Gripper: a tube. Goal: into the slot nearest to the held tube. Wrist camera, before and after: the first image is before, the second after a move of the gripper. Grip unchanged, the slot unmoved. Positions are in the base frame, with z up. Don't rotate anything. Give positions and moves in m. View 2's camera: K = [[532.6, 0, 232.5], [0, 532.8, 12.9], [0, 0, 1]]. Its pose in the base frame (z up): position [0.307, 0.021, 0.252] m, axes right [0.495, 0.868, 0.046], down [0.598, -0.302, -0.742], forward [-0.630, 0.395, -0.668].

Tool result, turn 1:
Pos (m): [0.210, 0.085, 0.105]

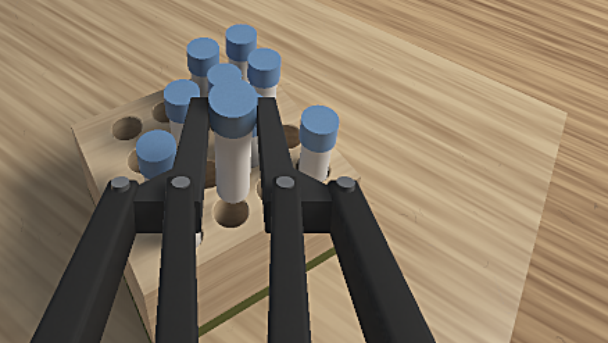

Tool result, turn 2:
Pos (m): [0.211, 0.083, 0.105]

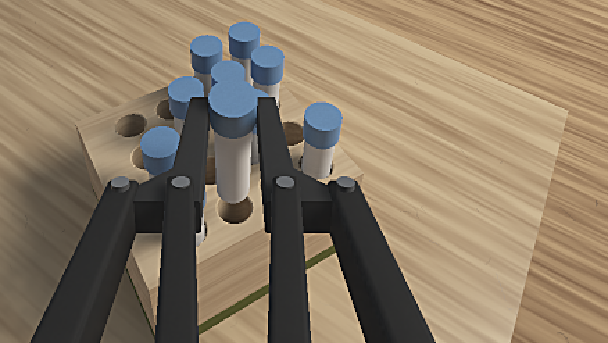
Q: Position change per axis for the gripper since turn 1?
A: [0.001, -0.002, 0.000]
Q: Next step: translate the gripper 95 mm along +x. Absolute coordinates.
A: [0.306, 0.083, 0.105]
